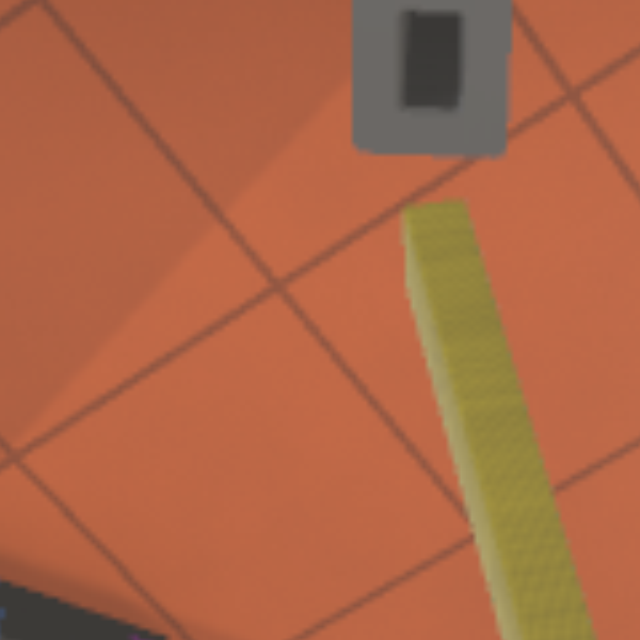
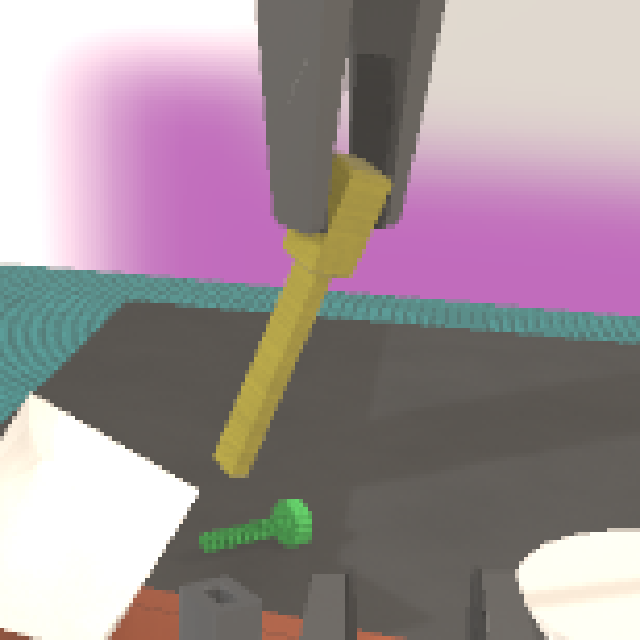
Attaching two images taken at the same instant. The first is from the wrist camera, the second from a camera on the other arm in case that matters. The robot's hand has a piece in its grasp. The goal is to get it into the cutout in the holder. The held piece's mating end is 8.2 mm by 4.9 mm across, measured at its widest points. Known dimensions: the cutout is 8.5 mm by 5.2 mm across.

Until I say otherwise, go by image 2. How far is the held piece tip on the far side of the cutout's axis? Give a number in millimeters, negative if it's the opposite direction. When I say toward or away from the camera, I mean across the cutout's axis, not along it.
0.4
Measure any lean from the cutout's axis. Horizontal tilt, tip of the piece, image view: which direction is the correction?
Right
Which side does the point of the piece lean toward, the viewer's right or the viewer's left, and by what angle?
The viewer's left, 19°
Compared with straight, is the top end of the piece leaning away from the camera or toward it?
Toward
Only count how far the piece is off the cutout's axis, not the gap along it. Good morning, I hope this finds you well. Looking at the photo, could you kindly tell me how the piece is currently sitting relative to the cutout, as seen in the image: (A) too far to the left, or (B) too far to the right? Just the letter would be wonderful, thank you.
B
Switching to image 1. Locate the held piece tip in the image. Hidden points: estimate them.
[434, 240]
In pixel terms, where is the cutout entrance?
[431, 62]
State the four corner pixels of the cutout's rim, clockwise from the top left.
[401, 13], [461, 16], [459, 110], [401, 108]
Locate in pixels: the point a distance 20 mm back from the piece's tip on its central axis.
[487, 428]
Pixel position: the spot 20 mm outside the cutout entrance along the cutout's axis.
[422, 165]
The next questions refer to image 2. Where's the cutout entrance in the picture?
[220, 594]
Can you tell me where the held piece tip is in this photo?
[229, 467]
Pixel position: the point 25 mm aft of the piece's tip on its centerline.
[269, 373]
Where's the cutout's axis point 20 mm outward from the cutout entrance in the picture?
[222, 517]
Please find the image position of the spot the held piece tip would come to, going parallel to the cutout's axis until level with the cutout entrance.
[226, 593]
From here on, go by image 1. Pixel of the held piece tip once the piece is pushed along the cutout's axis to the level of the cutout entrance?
[447, 67]
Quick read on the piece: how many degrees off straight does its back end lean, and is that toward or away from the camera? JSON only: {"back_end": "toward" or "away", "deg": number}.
{"back_end": "away", "deg": 14}
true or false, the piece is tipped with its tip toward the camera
true
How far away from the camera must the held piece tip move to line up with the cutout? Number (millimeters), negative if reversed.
-0.3
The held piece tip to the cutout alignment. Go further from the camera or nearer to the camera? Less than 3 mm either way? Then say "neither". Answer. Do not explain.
neither
